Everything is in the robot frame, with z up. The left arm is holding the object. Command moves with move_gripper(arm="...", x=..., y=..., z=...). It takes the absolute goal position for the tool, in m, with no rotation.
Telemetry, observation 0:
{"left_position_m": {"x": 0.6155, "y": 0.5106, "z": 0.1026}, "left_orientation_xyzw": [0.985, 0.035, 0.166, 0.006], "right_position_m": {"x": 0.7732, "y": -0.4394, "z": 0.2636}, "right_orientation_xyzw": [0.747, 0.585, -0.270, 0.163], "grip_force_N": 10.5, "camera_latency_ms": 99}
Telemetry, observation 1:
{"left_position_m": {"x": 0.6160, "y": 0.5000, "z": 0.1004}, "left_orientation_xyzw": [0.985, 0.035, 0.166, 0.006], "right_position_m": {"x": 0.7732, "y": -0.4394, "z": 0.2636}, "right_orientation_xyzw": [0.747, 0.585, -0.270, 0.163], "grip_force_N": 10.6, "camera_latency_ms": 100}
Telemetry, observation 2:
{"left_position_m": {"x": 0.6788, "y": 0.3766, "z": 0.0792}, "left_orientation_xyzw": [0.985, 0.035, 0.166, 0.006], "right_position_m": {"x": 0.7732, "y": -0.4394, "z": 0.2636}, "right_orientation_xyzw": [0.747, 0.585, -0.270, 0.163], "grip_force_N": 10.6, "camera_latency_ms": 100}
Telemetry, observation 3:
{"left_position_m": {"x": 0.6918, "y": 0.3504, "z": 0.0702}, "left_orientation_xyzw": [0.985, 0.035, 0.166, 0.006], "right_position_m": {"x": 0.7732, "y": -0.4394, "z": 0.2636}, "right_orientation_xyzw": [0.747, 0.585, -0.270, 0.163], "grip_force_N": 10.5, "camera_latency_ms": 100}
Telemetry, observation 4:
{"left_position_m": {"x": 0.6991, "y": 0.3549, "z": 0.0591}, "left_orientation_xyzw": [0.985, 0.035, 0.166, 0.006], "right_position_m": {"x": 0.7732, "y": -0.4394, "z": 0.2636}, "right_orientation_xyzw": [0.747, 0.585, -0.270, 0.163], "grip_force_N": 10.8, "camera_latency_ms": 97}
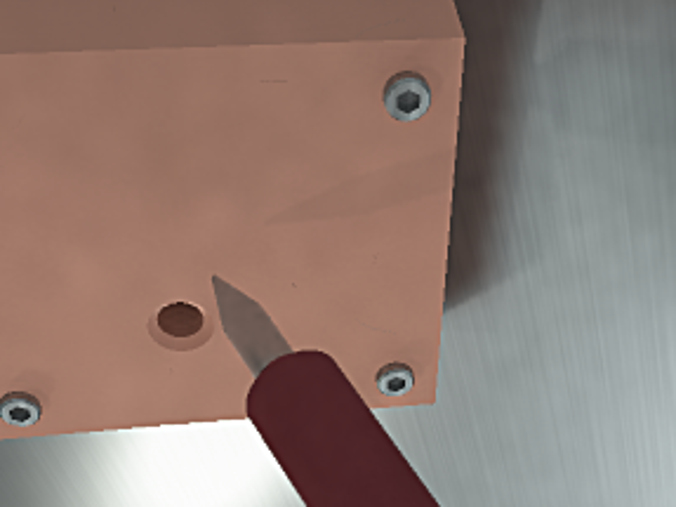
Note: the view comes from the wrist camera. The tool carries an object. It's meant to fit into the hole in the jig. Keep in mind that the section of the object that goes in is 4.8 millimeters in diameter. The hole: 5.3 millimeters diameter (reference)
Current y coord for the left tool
0.3549 m

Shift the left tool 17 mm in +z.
move_gripper(arm="left", x=0.6991, y=0.3549, z=0.0761)

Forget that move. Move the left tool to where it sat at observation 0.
move_gripper(arm="left", x=0.6155, y=0.5106, z=0.1026)
